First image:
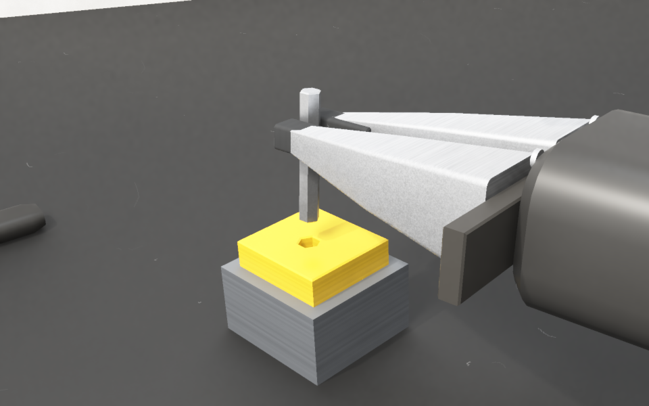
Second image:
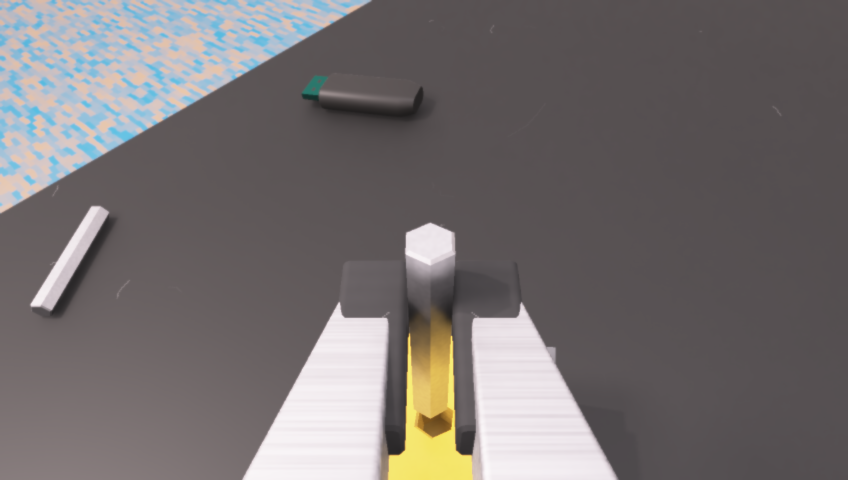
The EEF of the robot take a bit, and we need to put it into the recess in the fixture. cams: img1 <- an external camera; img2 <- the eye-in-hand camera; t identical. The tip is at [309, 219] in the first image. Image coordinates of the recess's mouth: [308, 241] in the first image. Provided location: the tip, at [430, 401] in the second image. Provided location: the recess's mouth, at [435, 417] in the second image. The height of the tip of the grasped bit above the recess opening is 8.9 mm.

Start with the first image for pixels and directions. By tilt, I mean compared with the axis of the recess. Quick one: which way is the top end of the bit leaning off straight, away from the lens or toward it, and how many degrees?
Away from the lens, 3°
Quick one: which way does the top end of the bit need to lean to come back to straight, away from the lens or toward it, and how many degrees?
Toward the lens, 3°
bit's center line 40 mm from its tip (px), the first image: [310, 103]
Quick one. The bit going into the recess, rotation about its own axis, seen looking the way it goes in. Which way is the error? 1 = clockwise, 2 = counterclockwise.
2
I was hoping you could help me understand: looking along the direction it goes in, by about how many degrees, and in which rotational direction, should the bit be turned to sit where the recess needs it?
7° clockwise
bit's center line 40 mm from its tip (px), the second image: [430, 263]
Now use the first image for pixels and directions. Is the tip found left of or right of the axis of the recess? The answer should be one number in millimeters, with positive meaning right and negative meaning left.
0.6
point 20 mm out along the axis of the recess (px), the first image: [305, 188]
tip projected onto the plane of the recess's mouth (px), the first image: [310, 242]
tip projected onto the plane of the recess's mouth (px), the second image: [434, 421]
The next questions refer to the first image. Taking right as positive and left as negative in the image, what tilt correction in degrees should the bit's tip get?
4°
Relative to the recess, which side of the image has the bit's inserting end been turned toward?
Left
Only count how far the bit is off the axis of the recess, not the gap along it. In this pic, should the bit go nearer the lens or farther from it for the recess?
Farther
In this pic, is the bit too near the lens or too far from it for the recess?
Too near
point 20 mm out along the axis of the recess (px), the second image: [425, 366]
